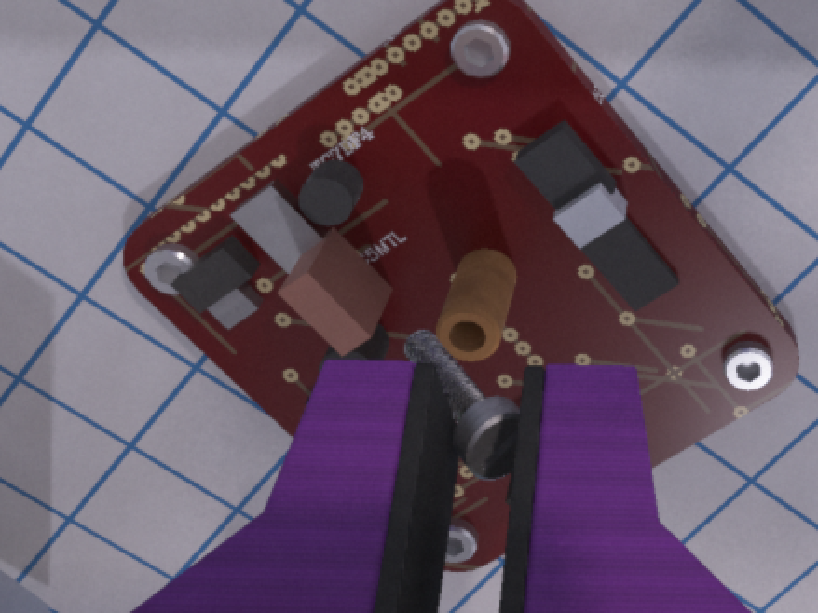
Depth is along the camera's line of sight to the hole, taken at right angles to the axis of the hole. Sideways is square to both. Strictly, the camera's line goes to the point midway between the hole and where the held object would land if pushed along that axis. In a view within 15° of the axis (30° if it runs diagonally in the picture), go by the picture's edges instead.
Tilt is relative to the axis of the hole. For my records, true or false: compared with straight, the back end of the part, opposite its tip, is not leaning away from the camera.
True
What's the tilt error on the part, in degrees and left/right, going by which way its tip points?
31° left
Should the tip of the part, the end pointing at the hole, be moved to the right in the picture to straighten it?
Yes
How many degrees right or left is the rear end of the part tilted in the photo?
31° right.
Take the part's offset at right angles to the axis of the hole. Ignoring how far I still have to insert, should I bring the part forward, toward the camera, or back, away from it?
I should bring it back.
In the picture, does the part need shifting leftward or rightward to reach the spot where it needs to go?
It needs shifting rightward.
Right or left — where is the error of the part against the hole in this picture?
Left
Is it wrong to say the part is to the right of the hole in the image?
Yes
